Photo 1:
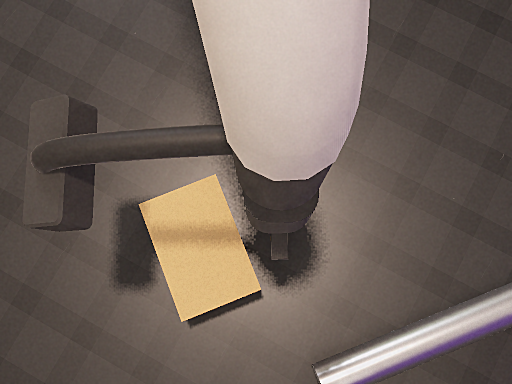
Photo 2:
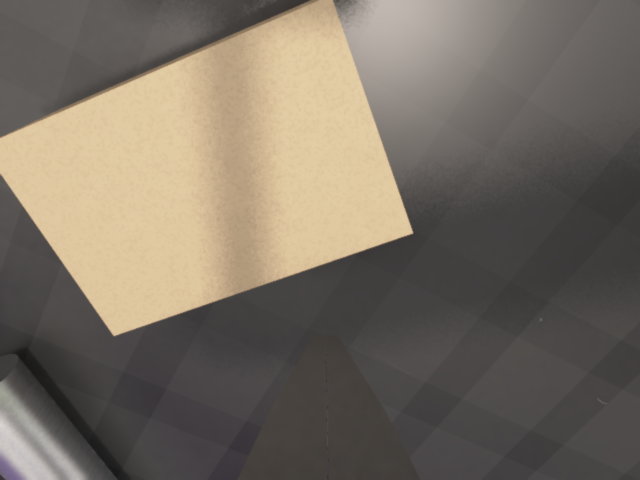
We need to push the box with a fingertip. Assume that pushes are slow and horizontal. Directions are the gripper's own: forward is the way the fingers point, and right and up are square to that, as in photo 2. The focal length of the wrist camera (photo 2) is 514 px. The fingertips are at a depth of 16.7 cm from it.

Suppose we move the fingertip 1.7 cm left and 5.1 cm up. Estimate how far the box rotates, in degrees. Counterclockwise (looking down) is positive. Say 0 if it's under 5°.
12

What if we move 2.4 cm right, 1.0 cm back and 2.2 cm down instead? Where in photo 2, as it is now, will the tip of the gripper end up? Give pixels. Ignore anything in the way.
[401, 422]

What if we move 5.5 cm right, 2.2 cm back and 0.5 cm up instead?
[523, 383]
